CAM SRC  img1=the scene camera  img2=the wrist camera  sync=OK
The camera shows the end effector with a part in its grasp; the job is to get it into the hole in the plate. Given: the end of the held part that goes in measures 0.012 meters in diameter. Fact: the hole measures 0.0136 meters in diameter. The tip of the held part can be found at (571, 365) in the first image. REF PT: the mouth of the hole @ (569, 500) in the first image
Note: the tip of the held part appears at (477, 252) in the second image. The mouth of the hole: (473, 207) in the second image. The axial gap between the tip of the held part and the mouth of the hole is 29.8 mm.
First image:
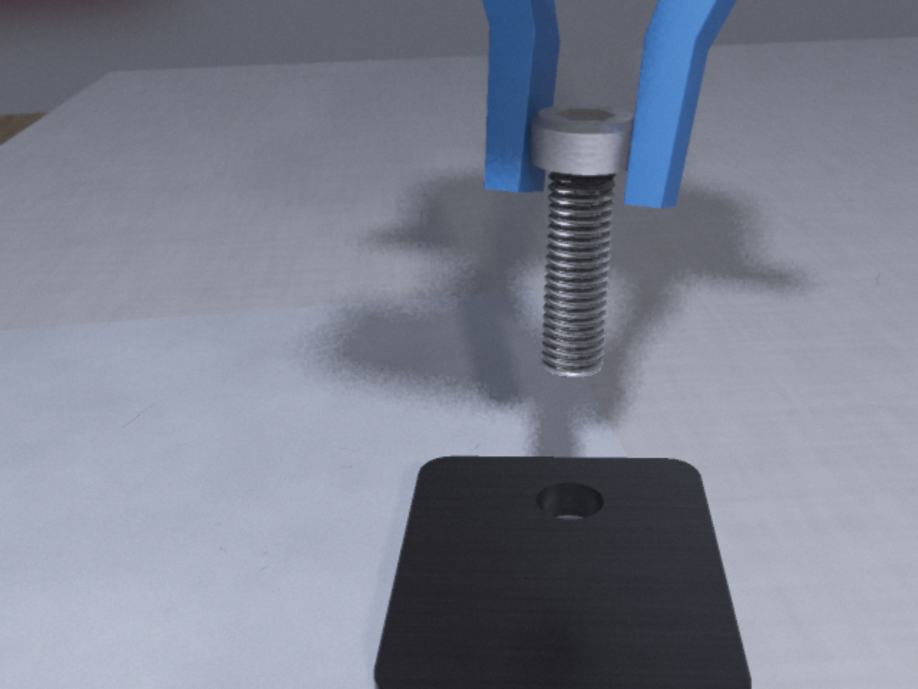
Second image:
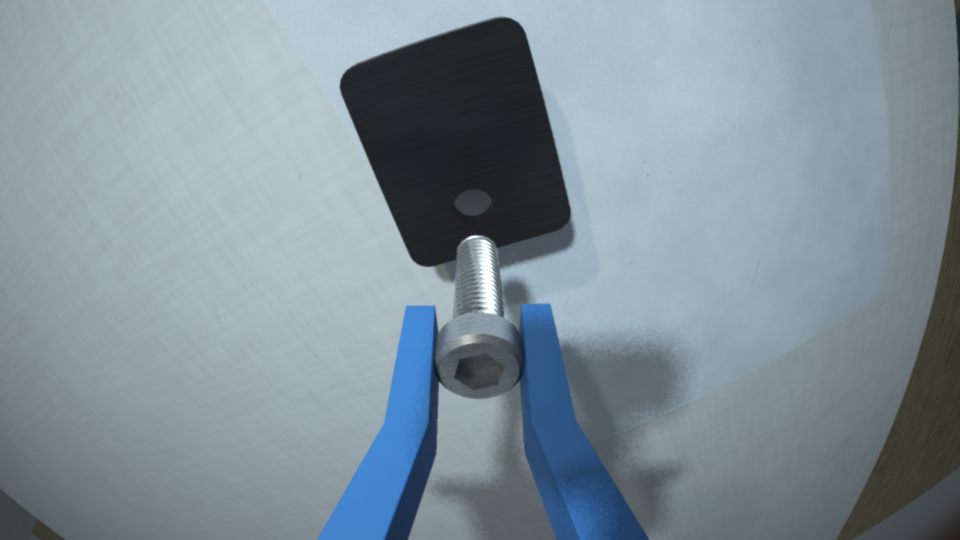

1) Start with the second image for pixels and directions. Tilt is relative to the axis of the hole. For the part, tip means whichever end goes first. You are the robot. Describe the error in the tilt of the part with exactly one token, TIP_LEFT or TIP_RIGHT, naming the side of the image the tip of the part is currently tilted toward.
TIP_RIGHT
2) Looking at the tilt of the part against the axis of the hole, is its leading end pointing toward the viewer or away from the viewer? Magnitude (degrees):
0°
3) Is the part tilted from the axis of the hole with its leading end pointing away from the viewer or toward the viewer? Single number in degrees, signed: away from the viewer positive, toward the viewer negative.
0
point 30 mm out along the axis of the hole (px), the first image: (570, 364)
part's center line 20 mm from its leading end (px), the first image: (577, 265)
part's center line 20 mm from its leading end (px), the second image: (478, 293)
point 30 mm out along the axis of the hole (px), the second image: (478, 252)
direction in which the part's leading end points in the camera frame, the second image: [-0.01, -0.54, 0.84]
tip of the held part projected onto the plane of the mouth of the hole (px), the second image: (473, 207)
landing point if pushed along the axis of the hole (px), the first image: (570, 500)
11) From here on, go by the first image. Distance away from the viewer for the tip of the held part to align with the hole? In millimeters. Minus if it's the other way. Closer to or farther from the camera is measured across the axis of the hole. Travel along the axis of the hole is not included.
0
